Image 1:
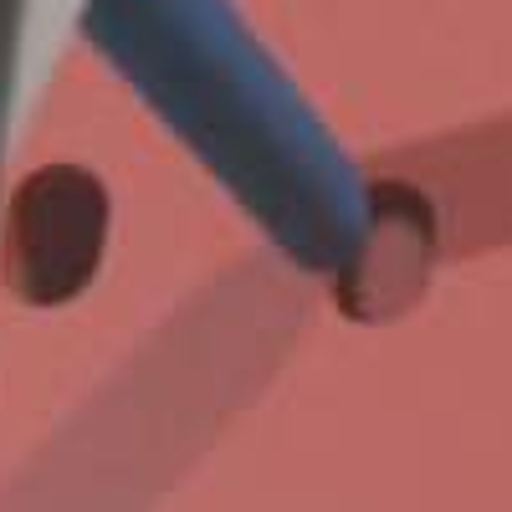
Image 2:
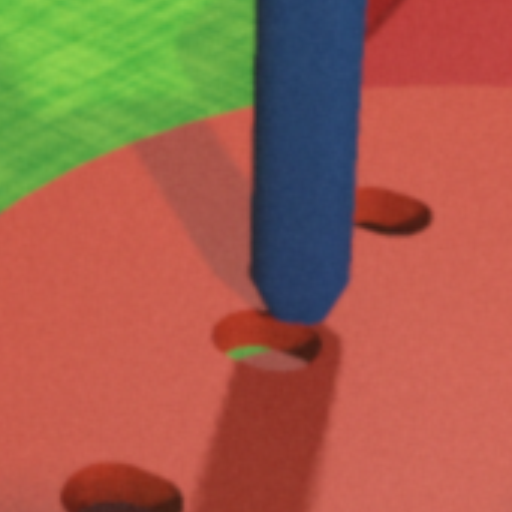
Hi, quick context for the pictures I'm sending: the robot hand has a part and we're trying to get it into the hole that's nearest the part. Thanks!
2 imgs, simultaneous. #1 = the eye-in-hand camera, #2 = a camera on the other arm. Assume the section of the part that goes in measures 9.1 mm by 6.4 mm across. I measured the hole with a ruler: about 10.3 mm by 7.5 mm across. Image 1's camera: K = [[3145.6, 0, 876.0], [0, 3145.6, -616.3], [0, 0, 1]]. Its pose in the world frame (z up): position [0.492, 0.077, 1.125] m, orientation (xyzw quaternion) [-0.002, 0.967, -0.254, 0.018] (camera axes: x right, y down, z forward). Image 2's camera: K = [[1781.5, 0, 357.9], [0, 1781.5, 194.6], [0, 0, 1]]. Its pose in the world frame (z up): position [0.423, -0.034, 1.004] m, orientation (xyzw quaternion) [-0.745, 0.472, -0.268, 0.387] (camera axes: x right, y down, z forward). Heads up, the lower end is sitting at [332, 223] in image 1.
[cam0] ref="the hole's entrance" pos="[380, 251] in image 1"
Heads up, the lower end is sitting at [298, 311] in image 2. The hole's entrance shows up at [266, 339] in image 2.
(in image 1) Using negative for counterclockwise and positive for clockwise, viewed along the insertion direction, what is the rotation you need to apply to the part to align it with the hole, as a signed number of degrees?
+21°
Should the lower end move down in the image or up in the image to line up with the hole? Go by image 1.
Down
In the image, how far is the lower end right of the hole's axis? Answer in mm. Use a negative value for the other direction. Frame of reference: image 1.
-3
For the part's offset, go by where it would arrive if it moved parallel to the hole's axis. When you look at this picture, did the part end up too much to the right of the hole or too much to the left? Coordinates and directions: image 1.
left
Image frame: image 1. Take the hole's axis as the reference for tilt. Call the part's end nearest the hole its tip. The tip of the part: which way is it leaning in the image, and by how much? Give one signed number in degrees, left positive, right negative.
-2°
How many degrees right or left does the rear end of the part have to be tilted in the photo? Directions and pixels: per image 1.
2° right.
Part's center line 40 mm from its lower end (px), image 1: [184, 47]
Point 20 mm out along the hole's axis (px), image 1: [328, 173]
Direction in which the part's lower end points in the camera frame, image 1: [0.07, 0.49, 0.87]
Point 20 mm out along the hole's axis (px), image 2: [267, 151]
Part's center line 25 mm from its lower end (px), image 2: [308, 67]
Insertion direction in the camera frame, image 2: [-0.03, 0.83, 0.56]
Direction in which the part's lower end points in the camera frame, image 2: [-0.05, 0.85, 0.53]
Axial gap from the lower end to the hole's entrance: 1 mm
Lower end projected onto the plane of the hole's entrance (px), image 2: [298, 324]
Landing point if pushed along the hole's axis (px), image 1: [336, 229]
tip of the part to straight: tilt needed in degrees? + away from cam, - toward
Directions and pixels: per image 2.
+2°
